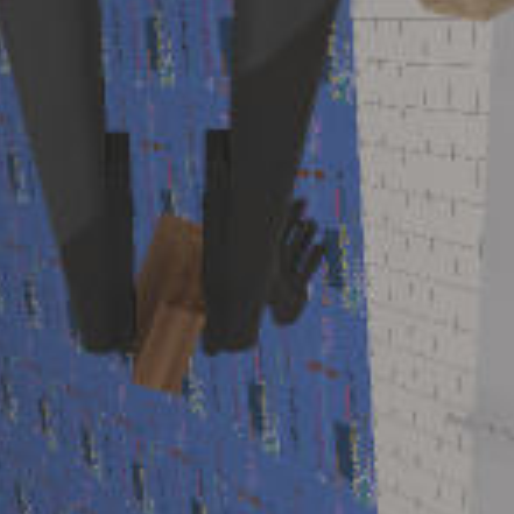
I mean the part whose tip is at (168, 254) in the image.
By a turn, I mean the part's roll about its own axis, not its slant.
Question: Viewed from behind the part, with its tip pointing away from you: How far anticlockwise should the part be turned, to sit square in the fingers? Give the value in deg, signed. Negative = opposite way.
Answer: 19.0
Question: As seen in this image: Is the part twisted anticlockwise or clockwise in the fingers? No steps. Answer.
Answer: clockwise
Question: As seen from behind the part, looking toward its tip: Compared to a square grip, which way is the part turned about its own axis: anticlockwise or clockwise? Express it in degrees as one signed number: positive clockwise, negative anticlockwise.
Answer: 19.0
